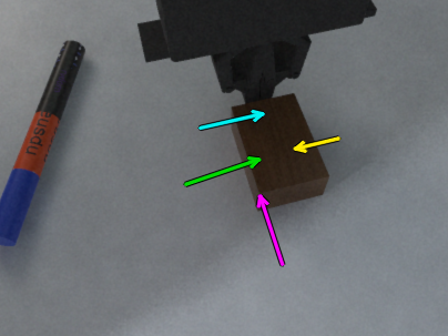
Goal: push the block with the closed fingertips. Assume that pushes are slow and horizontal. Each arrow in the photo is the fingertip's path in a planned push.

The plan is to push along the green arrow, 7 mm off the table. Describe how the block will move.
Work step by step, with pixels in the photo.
The push goes from (185, 184) to (258, 159).
In the photo, it goes mostly right.
The center of mass is at (276, 150). Projected to the push's height, it's at (275, 154).
The push's line passes through the center of mass.
Pushing right, through the center of mass, slides it with almost no turn.
Answer: It slides along with almost no turn.
